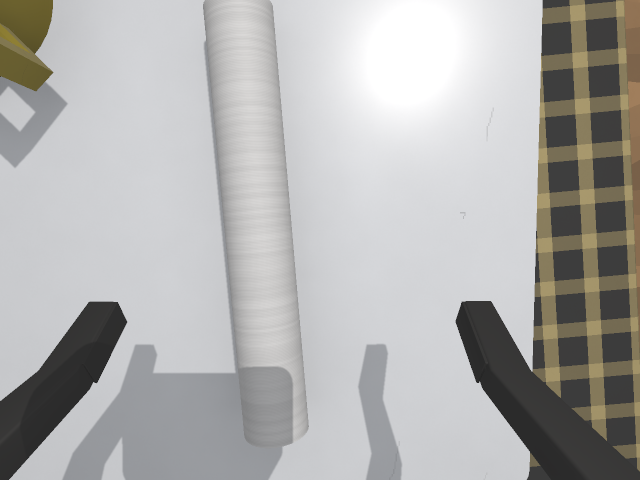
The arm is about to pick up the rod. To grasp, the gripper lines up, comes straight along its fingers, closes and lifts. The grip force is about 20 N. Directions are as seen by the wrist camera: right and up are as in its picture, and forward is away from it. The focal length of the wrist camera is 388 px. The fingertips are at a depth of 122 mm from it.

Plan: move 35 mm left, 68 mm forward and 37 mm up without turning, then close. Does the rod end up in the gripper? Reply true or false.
true
